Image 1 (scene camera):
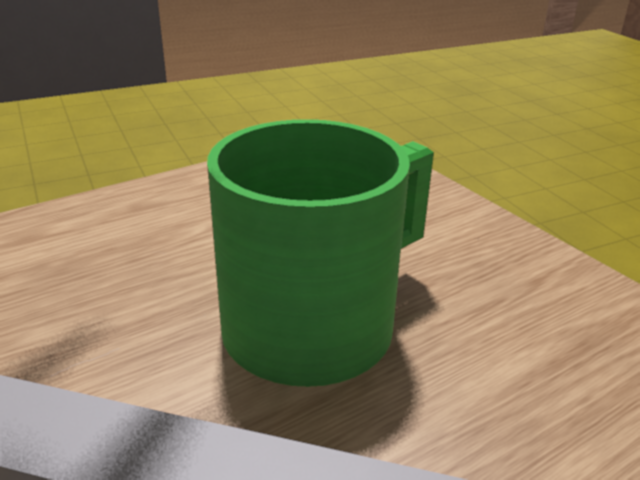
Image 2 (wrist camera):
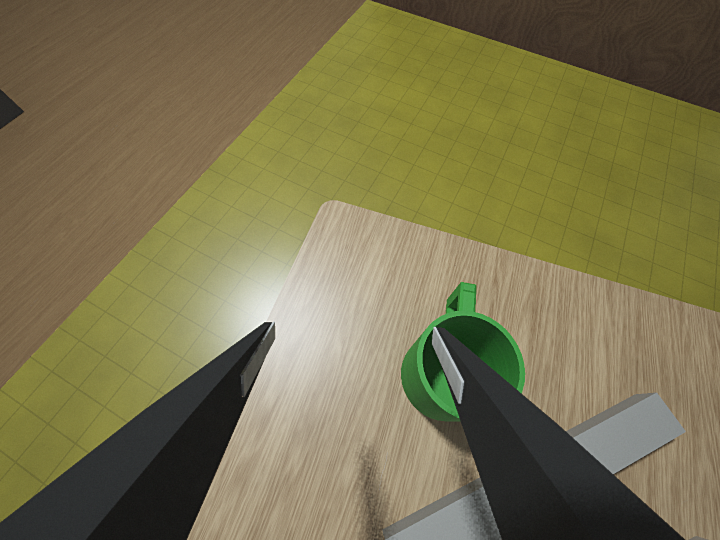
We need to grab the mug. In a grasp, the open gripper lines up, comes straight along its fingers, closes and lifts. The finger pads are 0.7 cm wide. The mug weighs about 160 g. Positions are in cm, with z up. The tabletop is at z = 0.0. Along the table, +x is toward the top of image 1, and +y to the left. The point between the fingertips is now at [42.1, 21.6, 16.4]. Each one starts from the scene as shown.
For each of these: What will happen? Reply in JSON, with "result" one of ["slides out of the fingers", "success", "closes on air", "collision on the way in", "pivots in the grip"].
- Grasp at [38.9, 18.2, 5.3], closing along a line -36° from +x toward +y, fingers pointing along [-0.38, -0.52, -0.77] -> {"result": "slides out of the fingers"}
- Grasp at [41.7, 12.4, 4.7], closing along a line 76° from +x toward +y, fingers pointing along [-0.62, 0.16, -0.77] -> {"result": "success"}
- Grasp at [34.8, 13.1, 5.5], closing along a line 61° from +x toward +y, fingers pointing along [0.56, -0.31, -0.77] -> {"result": "collision on the way in"}
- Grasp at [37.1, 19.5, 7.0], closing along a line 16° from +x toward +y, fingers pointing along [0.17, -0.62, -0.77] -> {"result": "closes on air"}
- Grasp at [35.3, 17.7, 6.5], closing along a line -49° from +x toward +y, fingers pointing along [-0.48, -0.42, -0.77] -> {"result": "success"}
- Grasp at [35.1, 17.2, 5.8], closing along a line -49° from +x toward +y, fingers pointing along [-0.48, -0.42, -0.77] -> {"result": "success"}
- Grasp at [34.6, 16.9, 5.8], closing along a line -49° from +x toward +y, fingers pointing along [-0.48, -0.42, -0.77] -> {"result": "success"}
